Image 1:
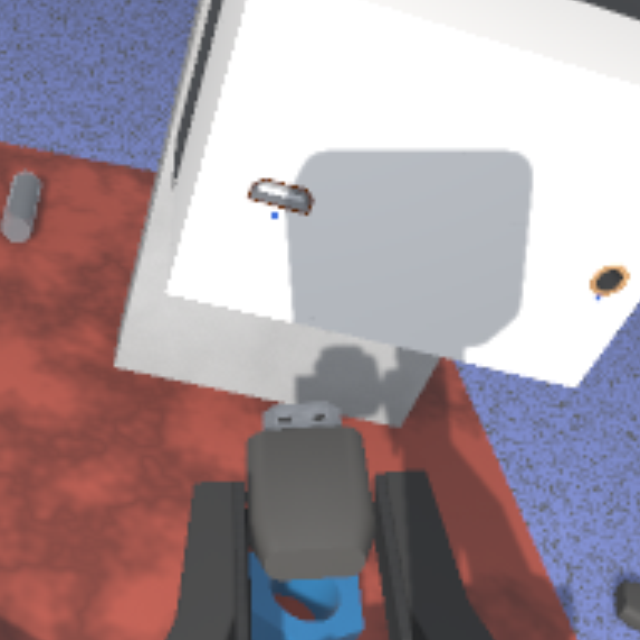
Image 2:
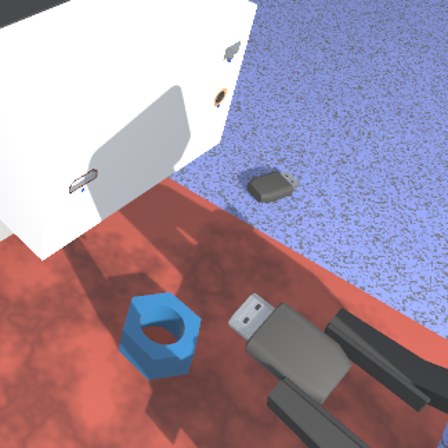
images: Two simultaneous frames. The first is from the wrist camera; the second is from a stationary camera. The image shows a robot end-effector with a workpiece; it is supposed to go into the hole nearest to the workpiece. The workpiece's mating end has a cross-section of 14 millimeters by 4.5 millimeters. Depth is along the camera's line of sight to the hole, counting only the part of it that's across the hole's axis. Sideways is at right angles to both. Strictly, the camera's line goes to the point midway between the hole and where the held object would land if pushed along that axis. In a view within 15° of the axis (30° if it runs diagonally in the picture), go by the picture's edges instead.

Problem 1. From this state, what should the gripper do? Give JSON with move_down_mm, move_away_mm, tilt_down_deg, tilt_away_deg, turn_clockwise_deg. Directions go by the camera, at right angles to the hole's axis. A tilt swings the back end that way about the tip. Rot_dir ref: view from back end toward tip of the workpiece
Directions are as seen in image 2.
{"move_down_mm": 0.1, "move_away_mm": 0.3, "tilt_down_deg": 0, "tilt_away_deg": 0, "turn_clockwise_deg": 20}
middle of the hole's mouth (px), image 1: (281, 195)
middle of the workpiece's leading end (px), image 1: (301, 411)
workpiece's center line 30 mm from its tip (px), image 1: (312, 539)
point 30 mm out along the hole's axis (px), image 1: (287, 265)
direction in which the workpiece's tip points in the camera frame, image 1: [0.00, -0.72, 0.69]
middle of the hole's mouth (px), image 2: (83, 180)
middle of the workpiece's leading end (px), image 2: (241, 307)
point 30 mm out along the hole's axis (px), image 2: (137, 223)
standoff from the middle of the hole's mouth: 7.80 cm
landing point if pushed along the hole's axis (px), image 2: (83, 179)
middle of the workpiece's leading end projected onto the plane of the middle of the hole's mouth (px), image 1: (281, 194)
